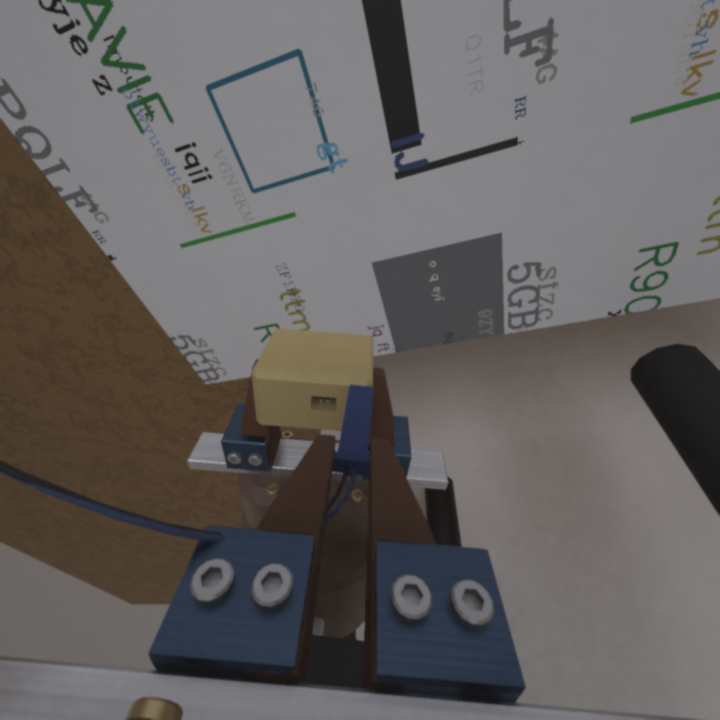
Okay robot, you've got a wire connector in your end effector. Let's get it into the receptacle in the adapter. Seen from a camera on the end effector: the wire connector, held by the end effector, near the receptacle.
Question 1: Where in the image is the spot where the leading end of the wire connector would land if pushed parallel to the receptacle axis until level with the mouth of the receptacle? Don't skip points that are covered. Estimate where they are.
[361, 389]
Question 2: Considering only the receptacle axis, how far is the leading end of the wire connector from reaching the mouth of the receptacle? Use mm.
0.4 mm
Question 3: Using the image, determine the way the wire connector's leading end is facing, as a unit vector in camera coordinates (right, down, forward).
[0.10, -0.57, 0.82]
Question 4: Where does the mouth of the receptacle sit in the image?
[323, 403]
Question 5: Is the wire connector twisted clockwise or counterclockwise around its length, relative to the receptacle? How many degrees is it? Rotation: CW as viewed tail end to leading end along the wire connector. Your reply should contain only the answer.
0 degrees
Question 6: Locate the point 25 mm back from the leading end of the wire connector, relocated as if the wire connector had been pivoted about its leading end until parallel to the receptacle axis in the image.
[357, 454]
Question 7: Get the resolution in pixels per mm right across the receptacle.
3.3
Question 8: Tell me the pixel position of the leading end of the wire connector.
[361, 390]
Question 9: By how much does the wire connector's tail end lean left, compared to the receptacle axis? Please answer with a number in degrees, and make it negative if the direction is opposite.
+2
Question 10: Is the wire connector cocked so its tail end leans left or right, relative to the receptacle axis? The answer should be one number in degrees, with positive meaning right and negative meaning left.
-2
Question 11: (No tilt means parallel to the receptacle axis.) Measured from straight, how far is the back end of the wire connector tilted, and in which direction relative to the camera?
4°, away from the camera
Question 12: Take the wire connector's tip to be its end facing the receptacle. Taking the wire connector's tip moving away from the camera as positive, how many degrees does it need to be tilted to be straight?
4°
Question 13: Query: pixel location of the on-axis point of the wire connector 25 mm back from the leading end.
[352, 459]
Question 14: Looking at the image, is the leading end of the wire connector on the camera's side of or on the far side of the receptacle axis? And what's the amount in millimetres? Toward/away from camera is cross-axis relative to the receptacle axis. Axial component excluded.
camera's side, 7.0 mm
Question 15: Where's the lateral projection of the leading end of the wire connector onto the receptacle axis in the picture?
[323, 404]
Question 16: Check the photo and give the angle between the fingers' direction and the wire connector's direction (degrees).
5 degrees
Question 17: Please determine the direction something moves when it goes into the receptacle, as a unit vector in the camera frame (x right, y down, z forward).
[0.05, -0.51, 0.86]
